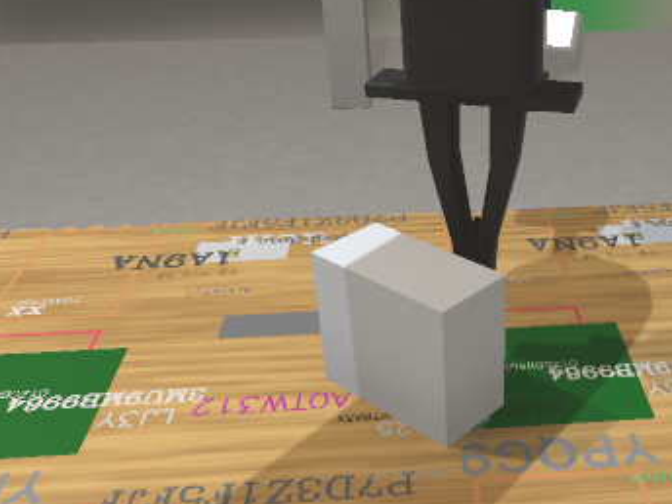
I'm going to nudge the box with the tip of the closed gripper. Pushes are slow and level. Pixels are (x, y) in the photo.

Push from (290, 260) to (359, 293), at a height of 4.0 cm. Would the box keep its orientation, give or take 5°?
Yes
